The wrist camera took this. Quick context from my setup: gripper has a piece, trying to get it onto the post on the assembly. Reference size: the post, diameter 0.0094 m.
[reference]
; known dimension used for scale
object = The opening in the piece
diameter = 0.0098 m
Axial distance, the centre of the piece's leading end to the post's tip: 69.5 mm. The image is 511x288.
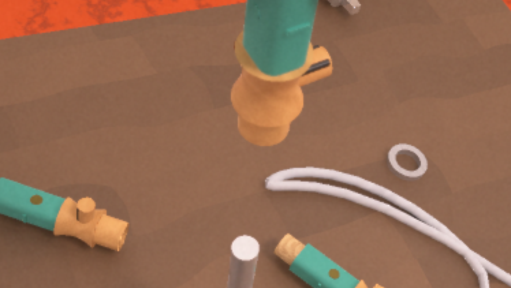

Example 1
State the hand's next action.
It's lined up and straight, so guide it straight on.
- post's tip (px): (245, 247)
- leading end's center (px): (263, 125)
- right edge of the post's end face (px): (259, 249)
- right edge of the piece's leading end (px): (288, 129)
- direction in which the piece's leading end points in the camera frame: [-0.12, 0.48, 0.87]
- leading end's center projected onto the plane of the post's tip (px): (245, 247)
